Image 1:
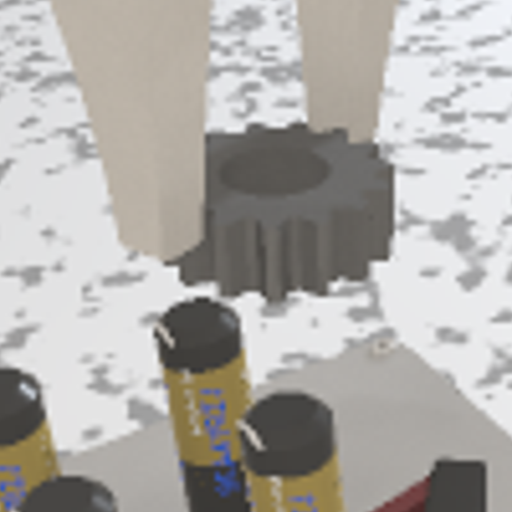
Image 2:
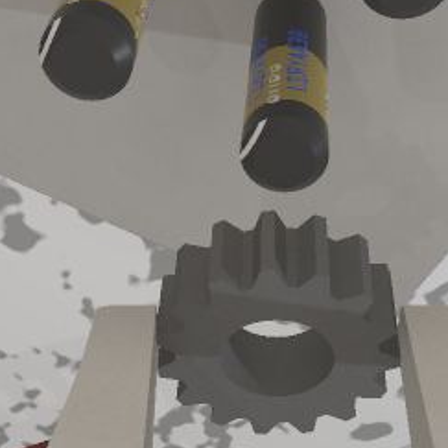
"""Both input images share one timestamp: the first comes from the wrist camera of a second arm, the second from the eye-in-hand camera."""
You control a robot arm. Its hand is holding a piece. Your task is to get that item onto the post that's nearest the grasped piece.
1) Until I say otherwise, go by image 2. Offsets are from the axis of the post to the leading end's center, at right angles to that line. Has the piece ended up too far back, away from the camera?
Yes
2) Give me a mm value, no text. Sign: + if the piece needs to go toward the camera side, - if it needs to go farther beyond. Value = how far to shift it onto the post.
3.3
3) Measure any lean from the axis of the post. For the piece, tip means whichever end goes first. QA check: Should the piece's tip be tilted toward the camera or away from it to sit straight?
The tip should be tilted 4° away from the camera.
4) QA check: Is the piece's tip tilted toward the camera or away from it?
The tip is tilted 4° toward the camera.
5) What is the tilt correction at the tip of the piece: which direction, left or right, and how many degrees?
Right, 2°
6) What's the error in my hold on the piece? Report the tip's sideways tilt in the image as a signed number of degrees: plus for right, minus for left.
-2°
